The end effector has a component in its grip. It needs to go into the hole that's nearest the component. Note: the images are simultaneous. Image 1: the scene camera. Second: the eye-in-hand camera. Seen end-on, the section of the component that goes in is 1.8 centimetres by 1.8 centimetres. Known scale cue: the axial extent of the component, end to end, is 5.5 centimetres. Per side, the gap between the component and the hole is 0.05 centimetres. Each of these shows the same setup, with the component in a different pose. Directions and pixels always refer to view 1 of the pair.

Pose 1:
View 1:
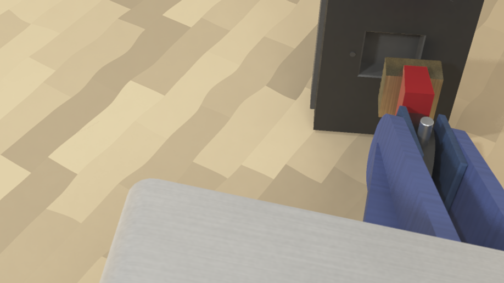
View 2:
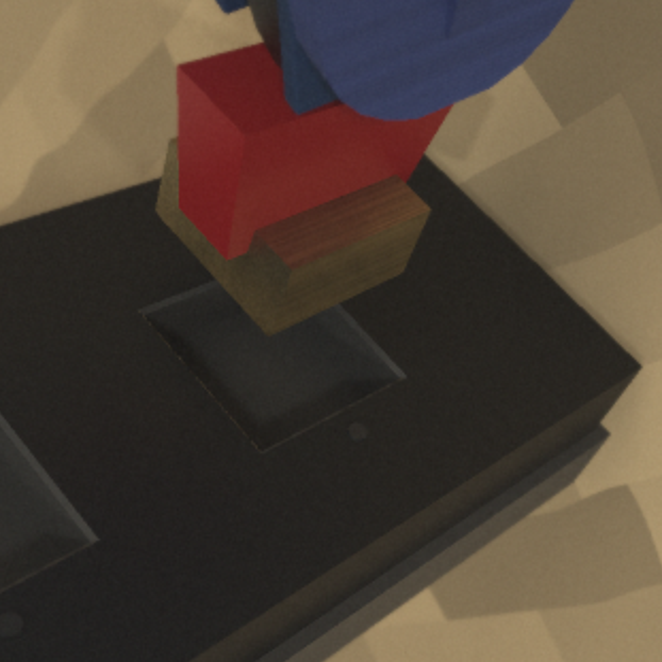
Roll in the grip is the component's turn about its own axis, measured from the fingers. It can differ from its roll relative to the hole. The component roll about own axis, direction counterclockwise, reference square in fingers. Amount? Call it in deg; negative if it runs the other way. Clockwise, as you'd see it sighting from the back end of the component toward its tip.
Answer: 11

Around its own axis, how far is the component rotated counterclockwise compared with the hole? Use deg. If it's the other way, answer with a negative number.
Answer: 0

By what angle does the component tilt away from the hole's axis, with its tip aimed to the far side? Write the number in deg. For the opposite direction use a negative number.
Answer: 2

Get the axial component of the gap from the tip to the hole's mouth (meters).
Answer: 0.0068

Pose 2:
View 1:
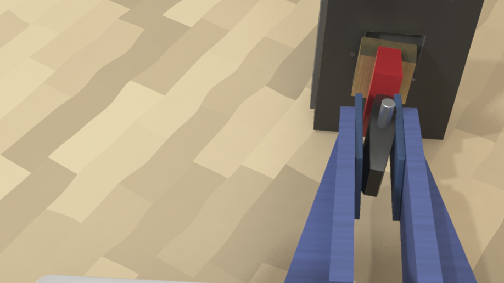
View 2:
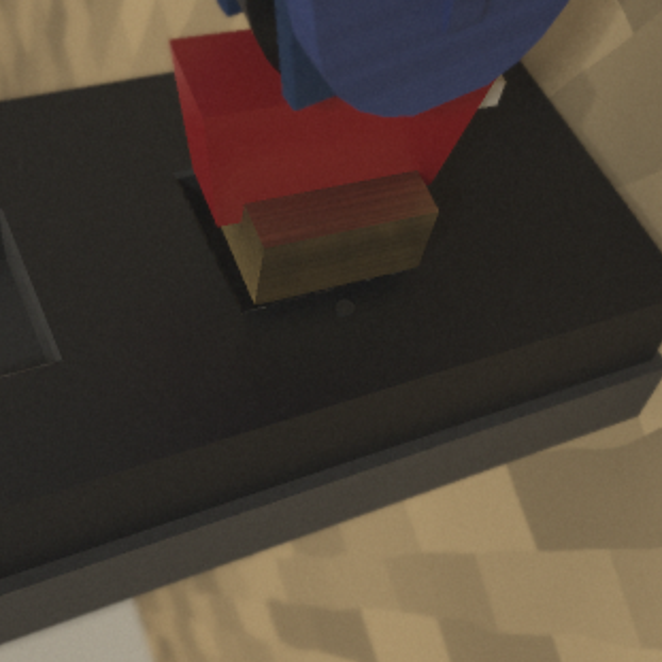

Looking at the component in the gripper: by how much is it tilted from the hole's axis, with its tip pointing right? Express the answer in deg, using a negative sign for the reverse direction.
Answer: 5

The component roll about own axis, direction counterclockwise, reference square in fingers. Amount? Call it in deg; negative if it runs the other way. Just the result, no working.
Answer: -7

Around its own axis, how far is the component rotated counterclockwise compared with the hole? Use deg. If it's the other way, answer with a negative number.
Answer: -2

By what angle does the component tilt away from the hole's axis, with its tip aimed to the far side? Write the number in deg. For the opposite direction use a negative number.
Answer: 1

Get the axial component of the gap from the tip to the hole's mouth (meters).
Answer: 0.0020

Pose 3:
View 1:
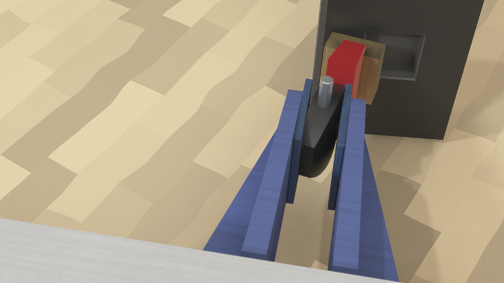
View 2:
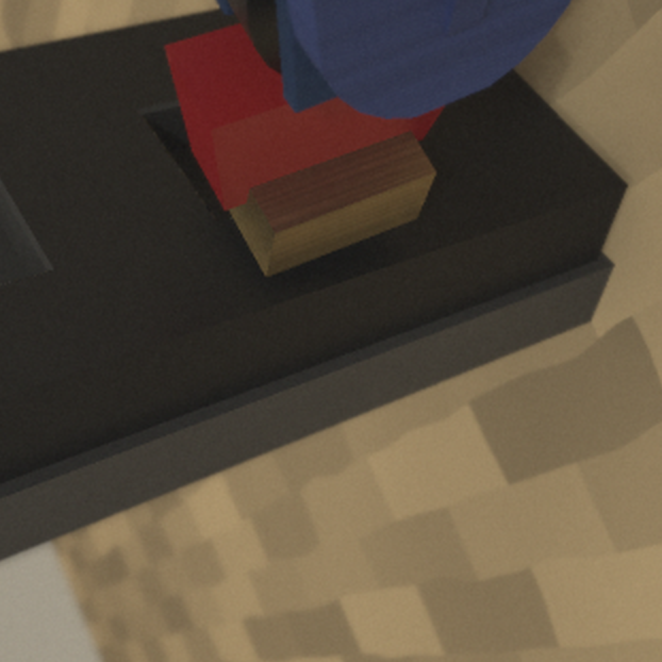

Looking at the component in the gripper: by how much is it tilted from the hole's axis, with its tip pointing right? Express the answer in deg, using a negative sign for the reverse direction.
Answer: 15

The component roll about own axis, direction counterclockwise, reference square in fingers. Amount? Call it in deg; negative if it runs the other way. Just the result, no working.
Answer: 0

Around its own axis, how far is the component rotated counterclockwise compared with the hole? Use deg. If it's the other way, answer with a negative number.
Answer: 0

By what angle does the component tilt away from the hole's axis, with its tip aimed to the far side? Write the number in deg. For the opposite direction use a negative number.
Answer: 9

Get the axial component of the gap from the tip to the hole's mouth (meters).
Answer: 0.0041

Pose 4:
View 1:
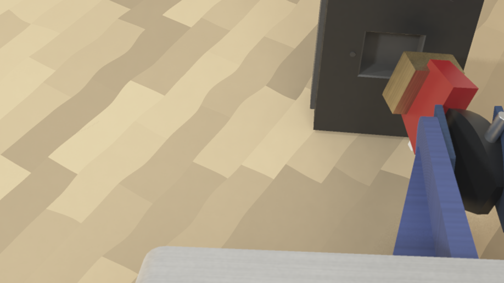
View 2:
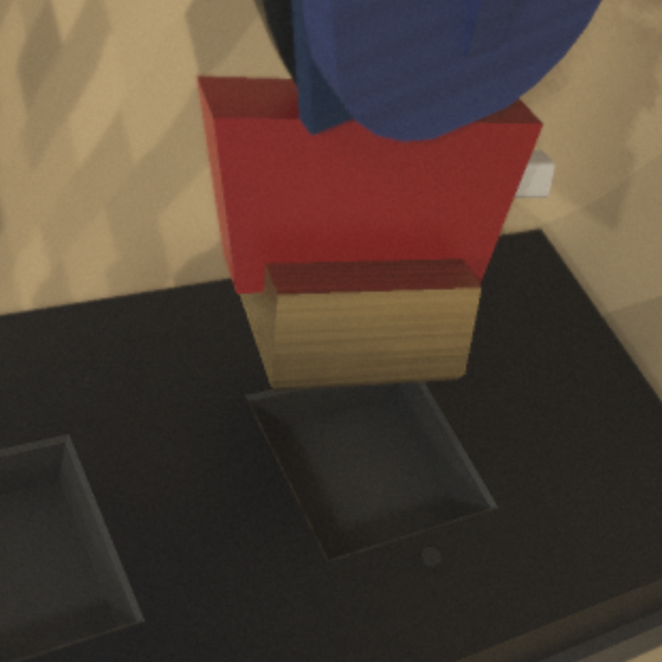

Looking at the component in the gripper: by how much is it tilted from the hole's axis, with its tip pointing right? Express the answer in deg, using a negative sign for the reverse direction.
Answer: -19

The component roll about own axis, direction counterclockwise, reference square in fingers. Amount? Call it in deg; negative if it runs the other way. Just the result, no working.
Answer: -19

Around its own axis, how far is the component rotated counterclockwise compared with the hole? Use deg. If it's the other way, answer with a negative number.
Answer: -15

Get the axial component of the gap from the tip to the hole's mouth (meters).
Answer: 0.0110
